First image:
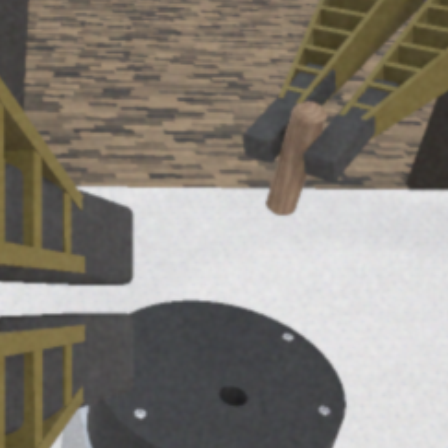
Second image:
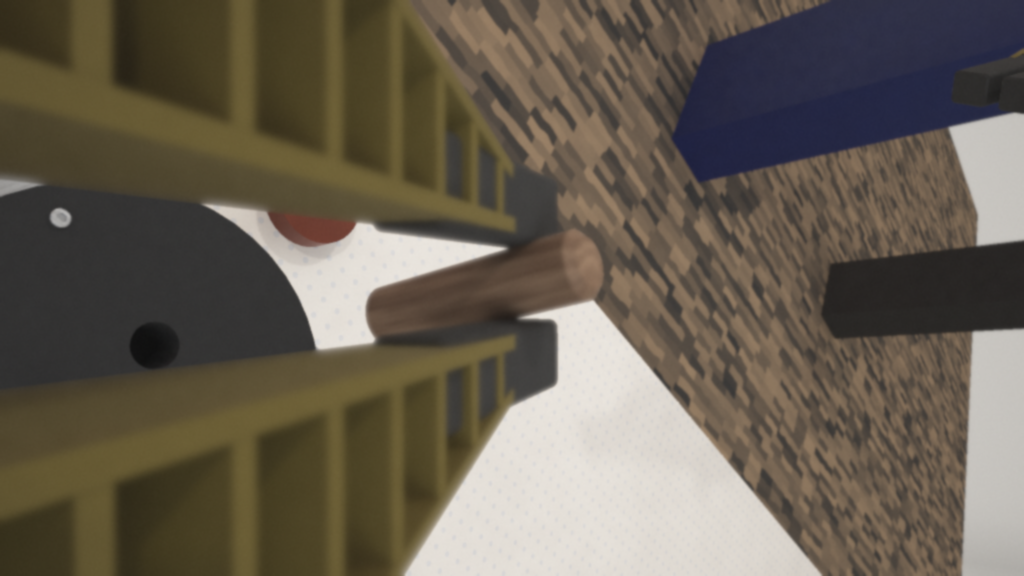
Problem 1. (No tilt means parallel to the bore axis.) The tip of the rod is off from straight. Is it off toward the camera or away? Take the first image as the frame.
away

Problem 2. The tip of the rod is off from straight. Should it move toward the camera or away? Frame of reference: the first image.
toward

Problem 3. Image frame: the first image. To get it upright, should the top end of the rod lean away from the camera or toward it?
away

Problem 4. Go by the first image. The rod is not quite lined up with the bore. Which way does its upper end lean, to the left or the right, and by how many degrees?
To the right, 2°

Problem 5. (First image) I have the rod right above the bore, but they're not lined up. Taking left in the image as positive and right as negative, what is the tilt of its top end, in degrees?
-2°

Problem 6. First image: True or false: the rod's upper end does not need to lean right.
true

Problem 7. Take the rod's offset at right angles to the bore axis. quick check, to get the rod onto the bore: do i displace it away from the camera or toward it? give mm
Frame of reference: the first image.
away from the camera, 3 mm

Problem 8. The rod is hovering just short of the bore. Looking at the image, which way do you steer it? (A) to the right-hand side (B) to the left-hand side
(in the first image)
A

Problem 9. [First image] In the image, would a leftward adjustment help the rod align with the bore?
No

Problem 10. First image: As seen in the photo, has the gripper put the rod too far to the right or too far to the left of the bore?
It has put it too far to the left.
